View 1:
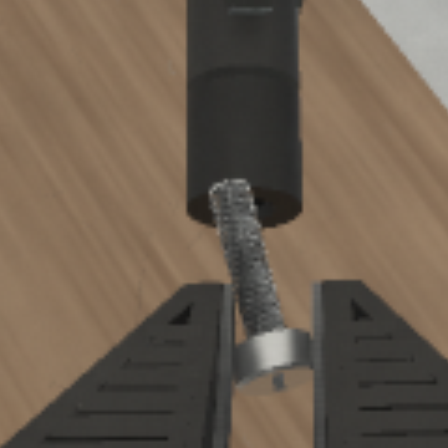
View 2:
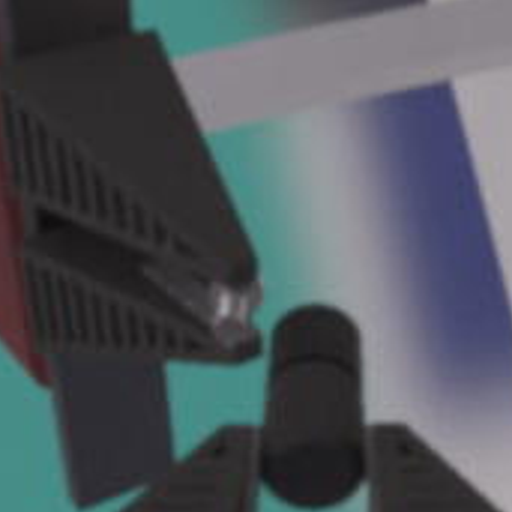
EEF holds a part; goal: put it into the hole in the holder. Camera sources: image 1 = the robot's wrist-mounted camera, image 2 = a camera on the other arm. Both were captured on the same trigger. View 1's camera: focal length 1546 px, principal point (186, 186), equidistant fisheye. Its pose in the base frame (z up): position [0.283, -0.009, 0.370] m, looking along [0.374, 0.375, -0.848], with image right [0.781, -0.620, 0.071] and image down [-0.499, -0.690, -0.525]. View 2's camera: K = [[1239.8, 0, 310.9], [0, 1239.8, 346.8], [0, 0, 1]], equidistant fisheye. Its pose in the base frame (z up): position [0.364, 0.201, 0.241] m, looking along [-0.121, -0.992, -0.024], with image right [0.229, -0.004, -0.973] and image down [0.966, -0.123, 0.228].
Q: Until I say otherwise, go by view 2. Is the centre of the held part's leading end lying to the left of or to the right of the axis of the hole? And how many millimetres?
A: 11.3 mm left
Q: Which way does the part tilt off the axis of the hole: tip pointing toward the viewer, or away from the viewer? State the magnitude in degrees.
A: 13° toward
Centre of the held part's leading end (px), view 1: (228, 188)
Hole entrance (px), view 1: (244, 209)
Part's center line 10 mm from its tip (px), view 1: (253, 285)
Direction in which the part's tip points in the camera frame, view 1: [-0.22, -0.89, 0.41]
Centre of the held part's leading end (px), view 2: (228, 328)
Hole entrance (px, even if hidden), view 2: (316, 343)
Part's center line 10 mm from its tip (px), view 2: (233, 306)
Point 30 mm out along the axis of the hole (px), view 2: (319, 236)
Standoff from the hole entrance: 2.3 mm
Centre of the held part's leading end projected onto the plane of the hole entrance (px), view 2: (227, 337)
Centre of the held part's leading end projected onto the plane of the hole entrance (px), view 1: (228, 165)
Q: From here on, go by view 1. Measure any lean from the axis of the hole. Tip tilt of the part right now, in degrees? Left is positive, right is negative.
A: +13°
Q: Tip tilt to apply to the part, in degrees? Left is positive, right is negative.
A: -13°
